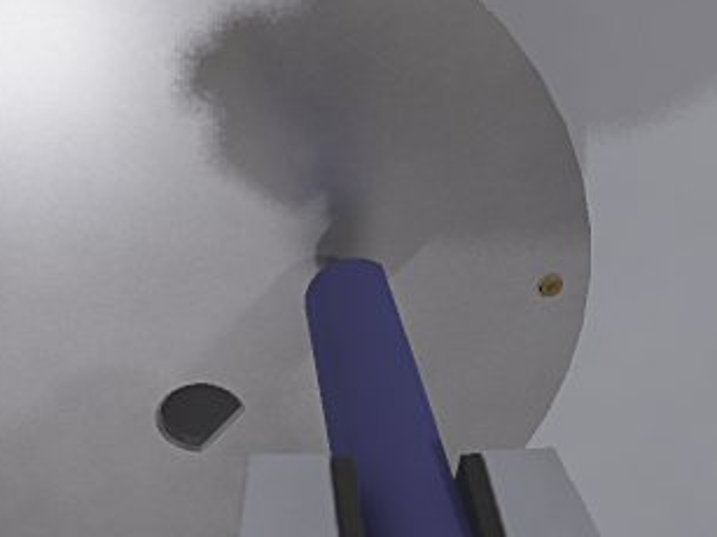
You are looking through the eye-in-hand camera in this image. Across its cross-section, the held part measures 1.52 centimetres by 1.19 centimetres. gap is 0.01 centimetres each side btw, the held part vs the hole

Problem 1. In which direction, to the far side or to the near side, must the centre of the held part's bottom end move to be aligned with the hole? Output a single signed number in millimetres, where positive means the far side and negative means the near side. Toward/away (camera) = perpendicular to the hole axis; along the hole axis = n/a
30

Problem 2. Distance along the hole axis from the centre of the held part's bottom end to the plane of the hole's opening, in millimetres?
10 mm

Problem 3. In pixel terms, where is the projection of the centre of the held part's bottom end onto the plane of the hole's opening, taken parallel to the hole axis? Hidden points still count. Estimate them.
(344, 267)

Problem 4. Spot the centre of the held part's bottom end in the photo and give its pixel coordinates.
(351, 299)

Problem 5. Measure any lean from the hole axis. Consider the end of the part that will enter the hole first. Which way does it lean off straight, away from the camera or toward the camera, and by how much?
Away from the camera, 3°

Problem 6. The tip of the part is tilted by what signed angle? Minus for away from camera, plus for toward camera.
-3°

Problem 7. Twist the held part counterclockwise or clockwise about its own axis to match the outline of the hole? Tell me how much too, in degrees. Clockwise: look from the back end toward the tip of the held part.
36° clockwise

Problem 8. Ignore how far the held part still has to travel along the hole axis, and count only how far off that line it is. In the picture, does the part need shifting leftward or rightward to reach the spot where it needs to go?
It needs shifting leftward.

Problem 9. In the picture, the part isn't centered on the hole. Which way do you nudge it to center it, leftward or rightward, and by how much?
Leftward, 27 mm

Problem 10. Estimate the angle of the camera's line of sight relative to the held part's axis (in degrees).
32
